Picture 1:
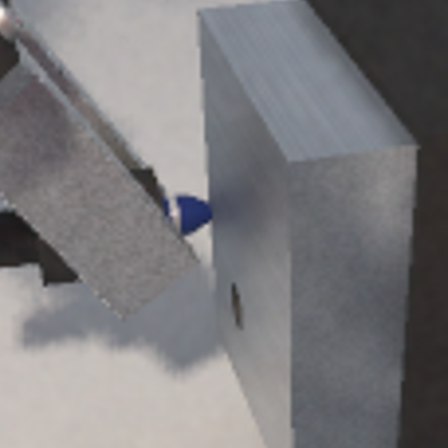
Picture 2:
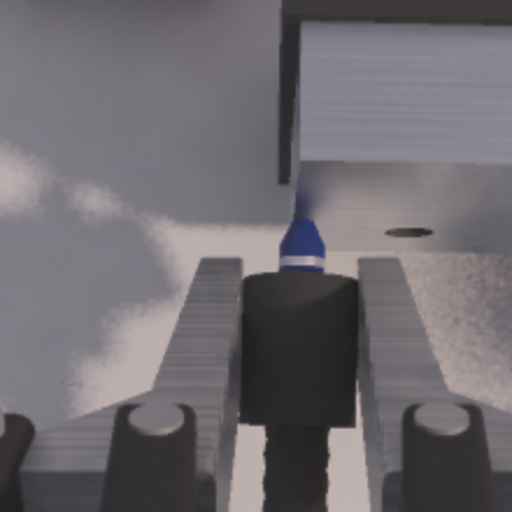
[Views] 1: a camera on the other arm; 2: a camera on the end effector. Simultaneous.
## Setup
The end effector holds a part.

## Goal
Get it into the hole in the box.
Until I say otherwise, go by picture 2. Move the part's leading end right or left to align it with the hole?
Right
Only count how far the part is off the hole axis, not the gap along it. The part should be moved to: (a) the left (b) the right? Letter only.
b
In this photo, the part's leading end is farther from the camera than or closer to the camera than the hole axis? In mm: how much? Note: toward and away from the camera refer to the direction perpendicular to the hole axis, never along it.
Closer, 8.2 mm
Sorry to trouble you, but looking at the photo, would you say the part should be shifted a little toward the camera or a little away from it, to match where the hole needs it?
away
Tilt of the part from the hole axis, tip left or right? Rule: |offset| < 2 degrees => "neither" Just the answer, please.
neither
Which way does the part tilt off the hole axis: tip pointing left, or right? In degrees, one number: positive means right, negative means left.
1
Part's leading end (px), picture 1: (210, 211)
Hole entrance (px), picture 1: (236, 306)
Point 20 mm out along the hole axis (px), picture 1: (90, 330)
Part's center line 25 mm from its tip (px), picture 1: (30, 236)
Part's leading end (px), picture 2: (303, 220)
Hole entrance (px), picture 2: (409, 232)
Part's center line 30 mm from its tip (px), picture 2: (296, 473)
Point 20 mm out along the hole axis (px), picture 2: (409, 391)
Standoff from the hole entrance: 0.2 mm
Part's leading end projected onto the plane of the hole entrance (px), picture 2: (303, 219)
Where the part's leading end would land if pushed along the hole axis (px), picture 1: (211, 211)
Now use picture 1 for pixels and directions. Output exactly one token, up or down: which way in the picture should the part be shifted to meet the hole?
down
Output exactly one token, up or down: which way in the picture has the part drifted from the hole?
up
